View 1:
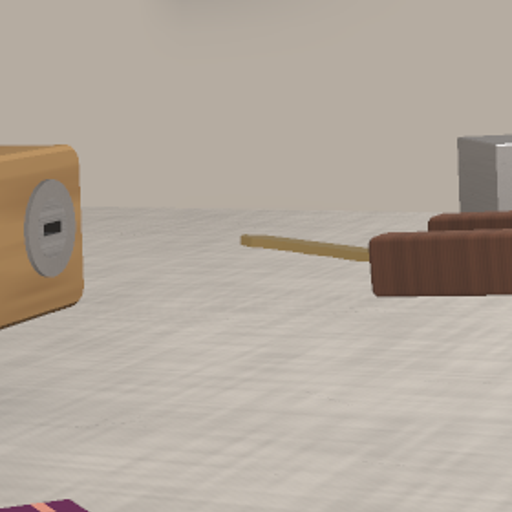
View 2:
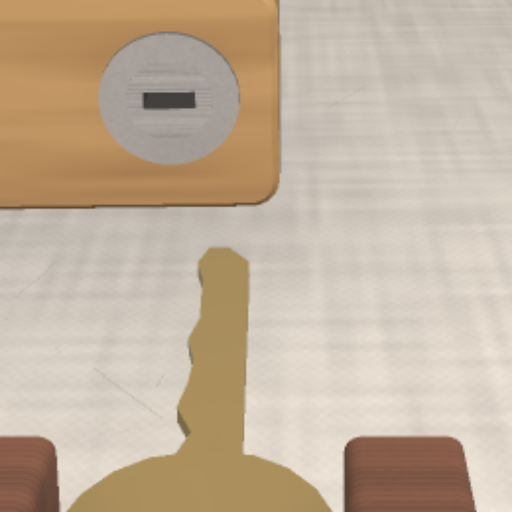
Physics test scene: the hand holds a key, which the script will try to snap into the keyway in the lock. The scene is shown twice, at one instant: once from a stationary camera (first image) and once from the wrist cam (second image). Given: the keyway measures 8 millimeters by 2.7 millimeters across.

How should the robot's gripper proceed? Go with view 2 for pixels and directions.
Swing the key's tail end 5.4° toward the camera, pivoting on its tip. Move the key 10.0 mm left and 1.0 mm toward the camera. Then slide it straight in.

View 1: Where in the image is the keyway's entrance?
[52, 228]

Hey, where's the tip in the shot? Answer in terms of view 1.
[242, 239]

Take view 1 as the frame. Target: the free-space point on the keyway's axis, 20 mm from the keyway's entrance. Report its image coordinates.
[134, 229]

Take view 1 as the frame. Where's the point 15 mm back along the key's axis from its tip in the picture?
[308, 248]

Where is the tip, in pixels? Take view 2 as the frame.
[219, 253]

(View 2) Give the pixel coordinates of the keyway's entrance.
[169, 100]

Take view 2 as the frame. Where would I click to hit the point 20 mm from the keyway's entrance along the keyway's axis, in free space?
[155, 156]

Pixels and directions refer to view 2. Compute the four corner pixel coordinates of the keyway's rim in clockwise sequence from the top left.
[142, 92], [195, 91], [195, 108], [143, 109]

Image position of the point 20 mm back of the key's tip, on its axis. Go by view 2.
[210, 371]

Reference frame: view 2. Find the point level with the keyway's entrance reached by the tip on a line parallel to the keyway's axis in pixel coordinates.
[233, 116]

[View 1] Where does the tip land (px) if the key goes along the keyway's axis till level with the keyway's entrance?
[73, 235]

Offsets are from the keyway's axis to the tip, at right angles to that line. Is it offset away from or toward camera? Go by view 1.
Away
